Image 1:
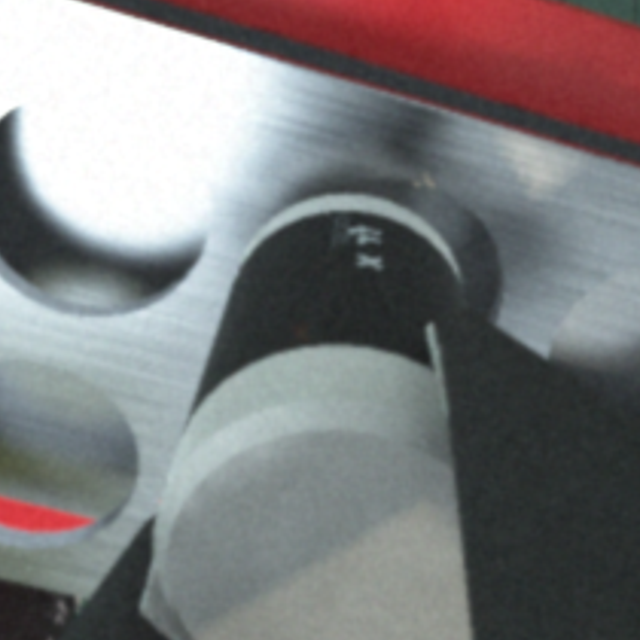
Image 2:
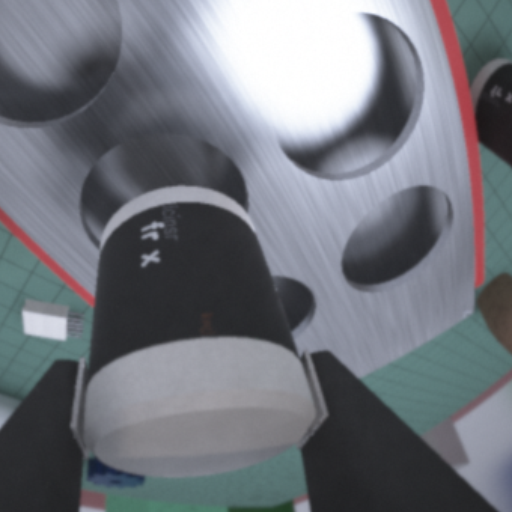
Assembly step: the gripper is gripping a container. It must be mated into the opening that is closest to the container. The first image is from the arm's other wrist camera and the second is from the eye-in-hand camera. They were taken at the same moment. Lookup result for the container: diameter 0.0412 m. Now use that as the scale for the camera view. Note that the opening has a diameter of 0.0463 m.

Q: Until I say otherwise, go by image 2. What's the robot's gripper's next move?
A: Move the container 3.0 mm left and 7.1 mm toward the camera. Then slide it straight in.
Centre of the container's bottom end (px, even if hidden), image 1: [348, 294]
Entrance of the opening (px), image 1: [384, 289]
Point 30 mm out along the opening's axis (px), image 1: [397, 398]
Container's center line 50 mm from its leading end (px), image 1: [338, 534]
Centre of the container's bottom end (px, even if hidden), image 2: [178, 247]
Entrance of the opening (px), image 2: [164, 212]
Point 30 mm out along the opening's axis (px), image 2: [168, 293]
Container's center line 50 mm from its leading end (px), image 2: [199, 425]
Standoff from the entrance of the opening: 6.5 mm
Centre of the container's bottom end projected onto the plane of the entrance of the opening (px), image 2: [176, 232]
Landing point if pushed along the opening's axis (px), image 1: [347, 275]
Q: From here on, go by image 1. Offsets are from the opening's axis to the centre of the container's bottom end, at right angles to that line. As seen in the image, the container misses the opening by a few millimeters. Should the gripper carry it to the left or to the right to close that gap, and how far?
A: To the right, 6.8 mm
